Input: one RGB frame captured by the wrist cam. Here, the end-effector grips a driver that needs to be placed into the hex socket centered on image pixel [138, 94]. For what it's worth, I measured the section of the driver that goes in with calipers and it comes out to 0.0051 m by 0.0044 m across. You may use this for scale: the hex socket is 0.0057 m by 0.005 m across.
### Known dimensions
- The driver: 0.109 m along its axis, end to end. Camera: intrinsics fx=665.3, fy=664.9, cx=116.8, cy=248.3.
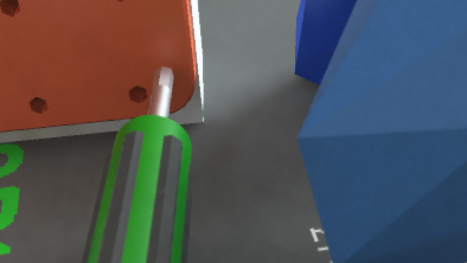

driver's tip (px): [164, 73]
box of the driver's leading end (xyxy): [155, 65, 173, 81]
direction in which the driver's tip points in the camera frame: [0.13, -0.70, 0.71]
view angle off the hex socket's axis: 31°
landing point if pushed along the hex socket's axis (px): [164, 71]

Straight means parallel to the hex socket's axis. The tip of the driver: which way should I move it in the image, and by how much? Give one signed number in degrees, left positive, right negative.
3°

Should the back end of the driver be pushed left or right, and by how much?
Right, 3°

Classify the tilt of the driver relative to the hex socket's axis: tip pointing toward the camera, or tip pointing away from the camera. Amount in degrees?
toward, 1°

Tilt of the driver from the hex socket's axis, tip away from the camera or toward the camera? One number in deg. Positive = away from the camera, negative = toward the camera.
-1

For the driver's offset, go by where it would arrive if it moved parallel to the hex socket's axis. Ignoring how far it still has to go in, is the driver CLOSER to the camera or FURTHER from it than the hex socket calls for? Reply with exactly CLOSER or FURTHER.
CLOSER

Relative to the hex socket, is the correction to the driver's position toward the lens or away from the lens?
Away from the lens

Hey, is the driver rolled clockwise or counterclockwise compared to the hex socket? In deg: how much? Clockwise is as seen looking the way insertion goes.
counterclockwise, 8°

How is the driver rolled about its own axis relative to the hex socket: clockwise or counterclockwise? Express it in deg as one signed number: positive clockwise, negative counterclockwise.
-8

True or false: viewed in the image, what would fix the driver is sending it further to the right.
False

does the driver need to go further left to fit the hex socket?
yes
